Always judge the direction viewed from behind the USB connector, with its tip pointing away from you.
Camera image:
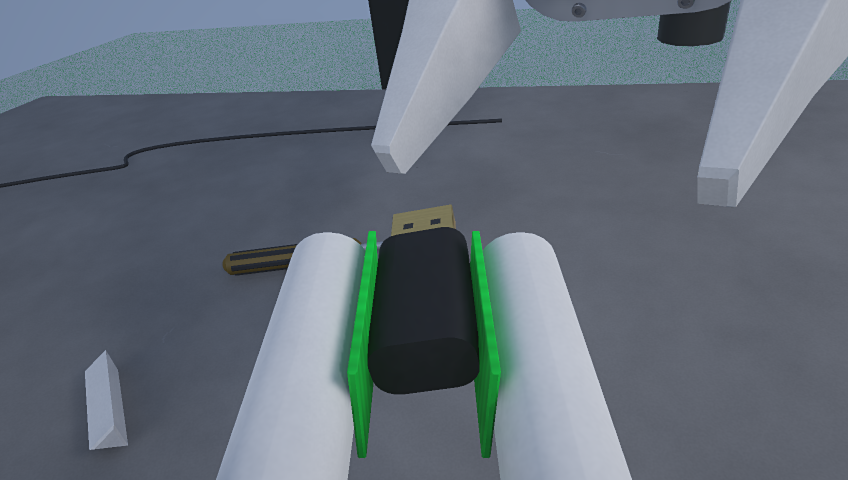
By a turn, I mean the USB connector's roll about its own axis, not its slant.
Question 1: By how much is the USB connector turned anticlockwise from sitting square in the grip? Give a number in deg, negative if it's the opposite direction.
11.4

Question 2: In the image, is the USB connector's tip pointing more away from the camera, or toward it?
Away

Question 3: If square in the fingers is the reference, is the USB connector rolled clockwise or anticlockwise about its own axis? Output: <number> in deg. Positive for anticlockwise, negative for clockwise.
11.4
